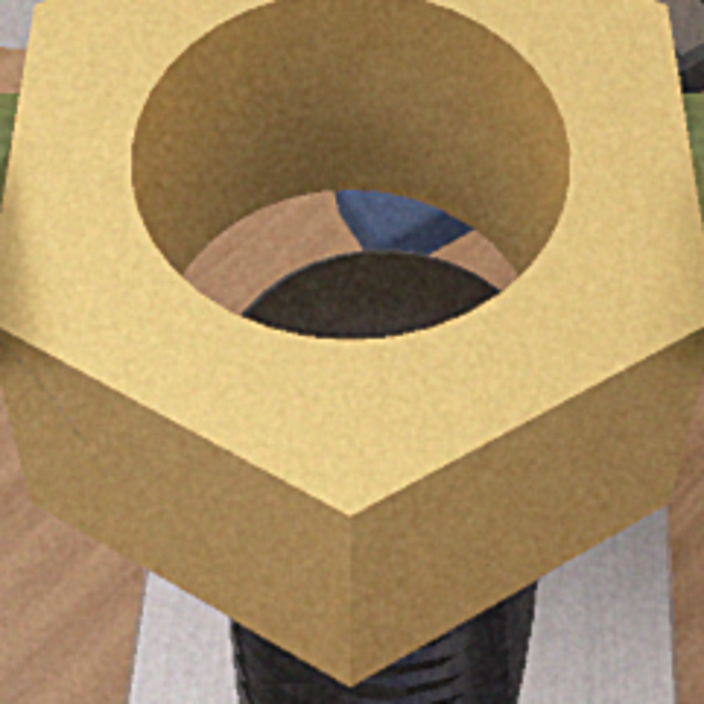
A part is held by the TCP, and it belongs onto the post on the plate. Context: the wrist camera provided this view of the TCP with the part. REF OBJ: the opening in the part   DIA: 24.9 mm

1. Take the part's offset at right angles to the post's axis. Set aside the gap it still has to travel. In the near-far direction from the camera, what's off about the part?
It's too far from the camera.

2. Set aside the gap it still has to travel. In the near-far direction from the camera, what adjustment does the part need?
Move it nearer the camera.

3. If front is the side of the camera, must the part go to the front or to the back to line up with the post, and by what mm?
To the front, 1.0 mm.

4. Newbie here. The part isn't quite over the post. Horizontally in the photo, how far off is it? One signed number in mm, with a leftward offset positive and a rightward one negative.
+2.2 mm

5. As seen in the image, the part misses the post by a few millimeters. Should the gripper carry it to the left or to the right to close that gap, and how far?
To the right, 2.2 mm

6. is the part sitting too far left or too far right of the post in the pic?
too far left
